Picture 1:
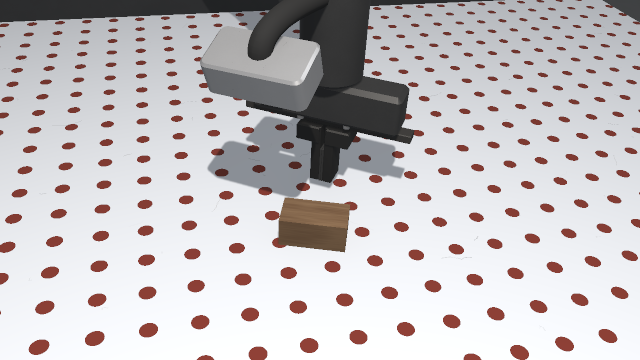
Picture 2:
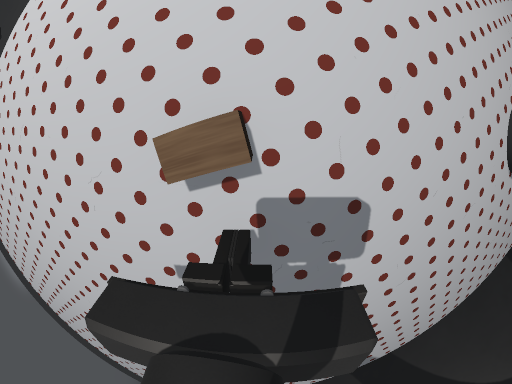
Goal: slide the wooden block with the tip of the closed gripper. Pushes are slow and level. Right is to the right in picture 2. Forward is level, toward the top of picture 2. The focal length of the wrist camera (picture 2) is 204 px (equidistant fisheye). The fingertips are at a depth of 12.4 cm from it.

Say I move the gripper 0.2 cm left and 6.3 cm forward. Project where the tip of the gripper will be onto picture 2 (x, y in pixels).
(229, 137)

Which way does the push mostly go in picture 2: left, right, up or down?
up

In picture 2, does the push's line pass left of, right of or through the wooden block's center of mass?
Right of it

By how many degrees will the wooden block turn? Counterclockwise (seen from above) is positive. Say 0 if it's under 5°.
43
